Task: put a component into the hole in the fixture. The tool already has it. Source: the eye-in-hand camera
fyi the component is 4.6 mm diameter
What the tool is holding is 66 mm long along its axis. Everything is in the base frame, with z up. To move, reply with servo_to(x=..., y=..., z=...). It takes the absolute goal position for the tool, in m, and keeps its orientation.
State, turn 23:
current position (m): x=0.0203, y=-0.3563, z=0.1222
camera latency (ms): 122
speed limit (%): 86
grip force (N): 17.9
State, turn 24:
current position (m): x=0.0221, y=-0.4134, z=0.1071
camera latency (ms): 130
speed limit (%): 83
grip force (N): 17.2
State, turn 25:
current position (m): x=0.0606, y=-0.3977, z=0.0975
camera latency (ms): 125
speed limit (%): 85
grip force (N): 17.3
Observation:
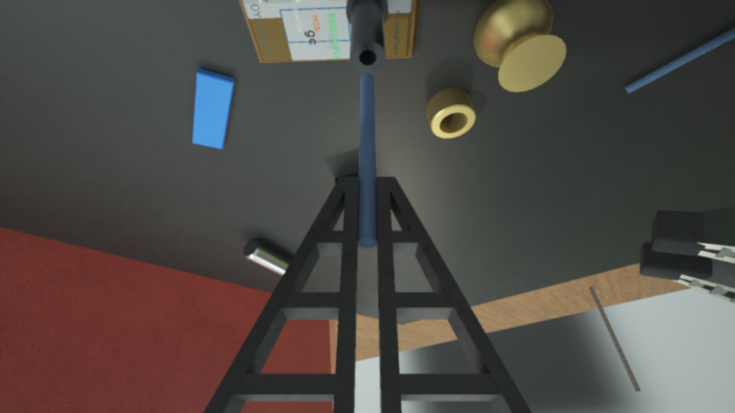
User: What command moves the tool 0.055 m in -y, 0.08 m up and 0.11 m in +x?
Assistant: servo_to(x=0.1706, y=-0.4527, z=0.1775)
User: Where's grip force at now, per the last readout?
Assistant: 17.3 N
